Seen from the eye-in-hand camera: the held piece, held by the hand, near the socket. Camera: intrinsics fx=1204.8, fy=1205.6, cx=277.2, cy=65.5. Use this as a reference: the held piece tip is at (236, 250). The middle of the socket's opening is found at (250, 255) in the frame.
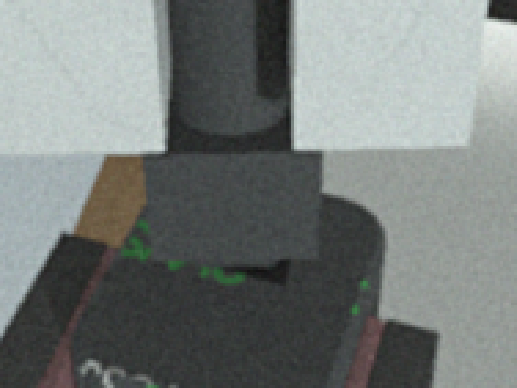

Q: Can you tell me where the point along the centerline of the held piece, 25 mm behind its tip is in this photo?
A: (229, 43)
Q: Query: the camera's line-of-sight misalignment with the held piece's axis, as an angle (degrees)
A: 43.1°
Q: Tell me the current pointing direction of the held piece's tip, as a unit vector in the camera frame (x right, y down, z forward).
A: [0.00, 0.79, 0.62]
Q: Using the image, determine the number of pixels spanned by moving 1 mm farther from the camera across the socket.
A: 7.5
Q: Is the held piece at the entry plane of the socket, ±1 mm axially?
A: no
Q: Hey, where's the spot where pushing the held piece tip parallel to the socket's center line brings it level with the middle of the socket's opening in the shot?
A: (236, 286)
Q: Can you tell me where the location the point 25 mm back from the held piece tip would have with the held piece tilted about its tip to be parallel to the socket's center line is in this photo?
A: (234, 47)
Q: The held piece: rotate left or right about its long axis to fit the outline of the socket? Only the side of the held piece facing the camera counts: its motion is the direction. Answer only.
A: left
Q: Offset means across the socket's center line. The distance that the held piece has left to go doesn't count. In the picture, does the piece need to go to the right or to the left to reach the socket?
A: It needs to go to the right.
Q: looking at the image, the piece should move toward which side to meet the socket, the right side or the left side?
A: the right side
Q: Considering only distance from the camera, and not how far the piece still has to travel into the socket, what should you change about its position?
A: Move it farther from the camera
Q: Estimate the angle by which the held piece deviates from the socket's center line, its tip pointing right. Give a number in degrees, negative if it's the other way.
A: 0.9
